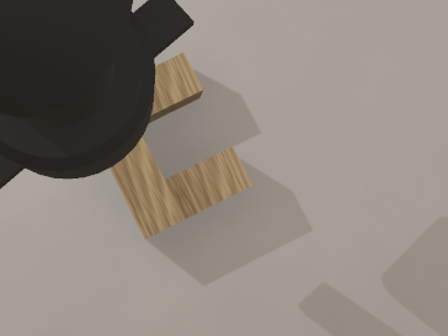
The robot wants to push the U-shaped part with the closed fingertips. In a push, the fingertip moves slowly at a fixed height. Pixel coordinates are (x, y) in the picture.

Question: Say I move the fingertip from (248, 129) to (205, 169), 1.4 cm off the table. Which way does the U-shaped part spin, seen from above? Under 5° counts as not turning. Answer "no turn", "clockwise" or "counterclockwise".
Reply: clockwise
